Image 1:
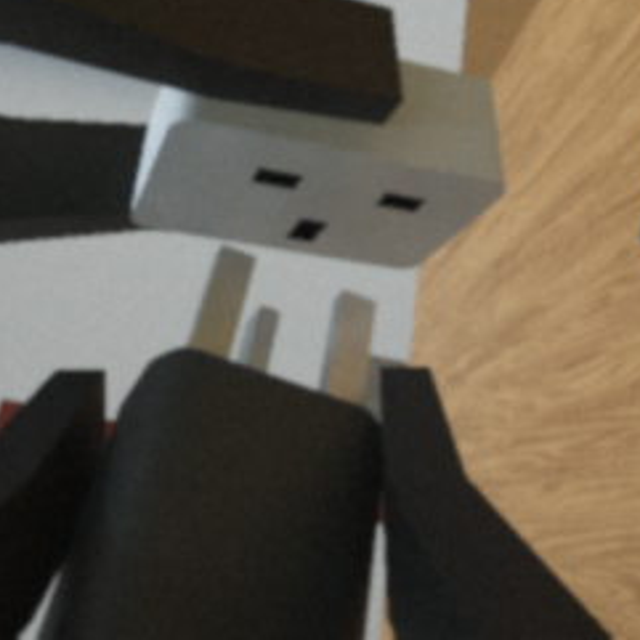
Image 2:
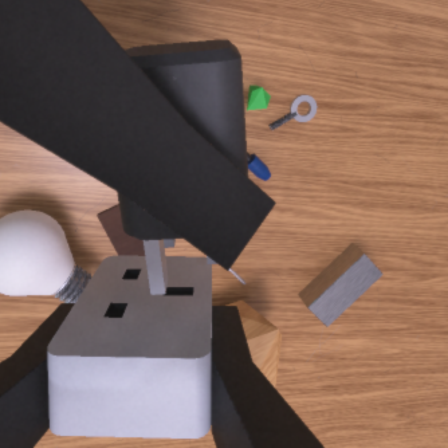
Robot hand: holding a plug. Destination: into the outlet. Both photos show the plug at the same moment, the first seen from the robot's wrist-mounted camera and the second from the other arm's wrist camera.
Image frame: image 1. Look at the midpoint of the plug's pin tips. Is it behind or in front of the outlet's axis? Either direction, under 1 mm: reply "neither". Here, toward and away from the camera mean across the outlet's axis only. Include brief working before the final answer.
Image 1: tip at (277,298), outlet at (320,214)
Image 2: tip at (196,262), outlet at (154,290)
Let g be the gap along the axis, d the offset away from image 1's camera, and s the offset to the right in image 1
s ≈ -6.7 mm
In image 1 it looks 14.6 mm out along the axis: 0.91 g + 0.42 d + 0.01 s = 14.6
In image 2 it looks 12.5 mm across the axis (right is positive): 0.99 d - 0.16 s = 12.5
Solving: g = 10.8 mm, d = 11.5 mm
=> Behind
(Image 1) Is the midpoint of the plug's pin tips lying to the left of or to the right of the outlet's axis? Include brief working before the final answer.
Tip at (277,298), outlet at (320,214)
Gap along the axis ≈ 10.8 mm
Pushed straight in, it lands at (282,239)
Its miss has a component of 37.1 px to the left
Scale that way ≈ 5.55 px/mm
Offset = 37.1 / 5.55 = 6.7 mm
=> Left
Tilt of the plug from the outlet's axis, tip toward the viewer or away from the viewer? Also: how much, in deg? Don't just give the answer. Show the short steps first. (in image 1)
If it were straight, the plug would be seen about 71° from end-on
It's seen about 63° from end-on
Its tail end leans 71 - 63 = 8° toward the viewer, so its tip points away from the viewer
=> Away, 8°
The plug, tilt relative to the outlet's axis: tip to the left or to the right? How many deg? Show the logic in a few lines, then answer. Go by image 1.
Tip at (277,298)
30 mm back along its center line: (232,489)
If it were straight, that would be at (263,499)
The difference has a component of 30.9 px to the left
At about 6.7 px/mm, that's 30.9 / 6.7 = 4.6 mm
Its tail end leans asin(4.6 / 30) = 9° that way, so its tip points to the right
=> Right, 9°
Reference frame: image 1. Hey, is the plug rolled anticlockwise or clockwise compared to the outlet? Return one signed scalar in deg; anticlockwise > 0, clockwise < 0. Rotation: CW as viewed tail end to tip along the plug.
-1
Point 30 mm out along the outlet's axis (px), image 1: (313,402)
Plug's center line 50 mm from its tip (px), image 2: (179,101)
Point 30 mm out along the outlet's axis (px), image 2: (154,196)
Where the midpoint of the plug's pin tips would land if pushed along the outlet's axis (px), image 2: (196,296)
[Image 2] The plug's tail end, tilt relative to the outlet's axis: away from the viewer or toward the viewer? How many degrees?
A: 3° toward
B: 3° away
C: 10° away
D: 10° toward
D
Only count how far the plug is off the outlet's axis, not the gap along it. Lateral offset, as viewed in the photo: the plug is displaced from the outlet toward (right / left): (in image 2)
Right
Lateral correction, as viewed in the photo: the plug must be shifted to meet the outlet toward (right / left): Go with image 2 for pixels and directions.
Left
